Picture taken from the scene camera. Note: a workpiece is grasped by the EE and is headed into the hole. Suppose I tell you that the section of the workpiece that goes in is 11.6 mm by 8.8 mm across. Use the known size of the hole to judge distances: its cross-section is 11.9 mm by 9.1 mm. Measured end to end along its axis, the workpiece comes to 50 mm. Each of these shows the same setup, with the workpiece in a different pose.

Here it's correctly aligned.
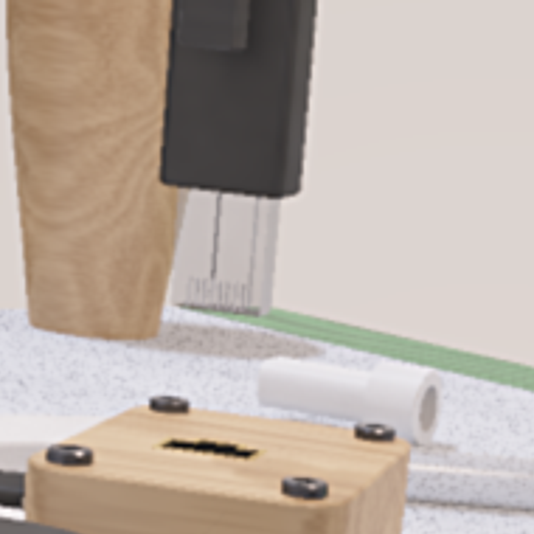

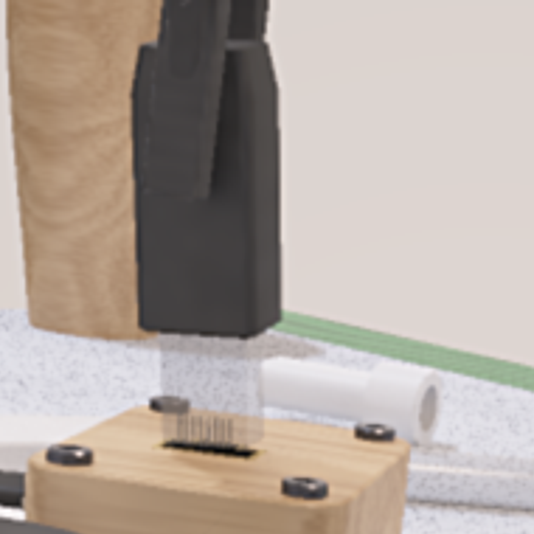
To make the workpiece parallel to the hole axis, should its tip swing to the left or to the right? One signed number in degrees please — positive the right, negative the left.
-6

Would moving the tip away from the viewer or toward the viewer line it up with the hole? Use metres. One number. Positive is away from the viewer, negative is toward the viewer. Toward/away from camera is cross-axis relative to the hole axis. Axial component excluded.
-0.002
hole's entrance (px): (209, 449)
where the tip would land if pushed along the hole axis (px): (213, 447)
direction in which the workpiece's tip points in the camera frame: [-0.02, 0.94, 0.35]

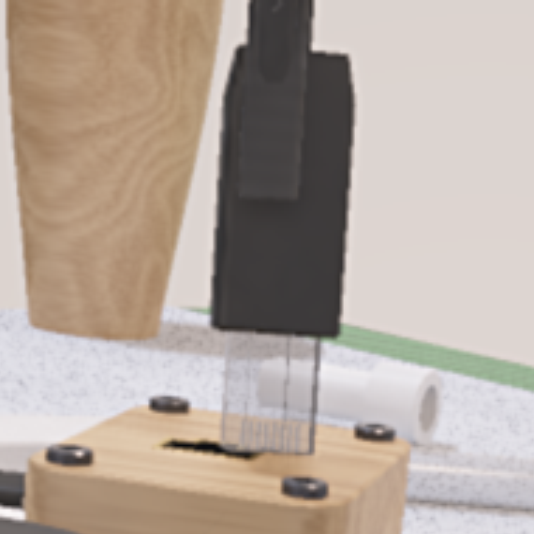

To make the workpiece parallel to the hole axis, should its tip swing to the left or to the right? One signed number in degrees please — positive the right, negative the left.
-1

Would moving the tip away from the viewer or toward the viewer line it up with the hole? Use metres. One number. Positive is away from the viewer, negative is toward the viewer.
0.002
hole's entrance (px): (209, 449)
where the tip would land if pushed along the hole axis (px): (266, 457)
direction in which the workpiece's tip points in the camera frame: [-0.08, 0.99, 0.15]
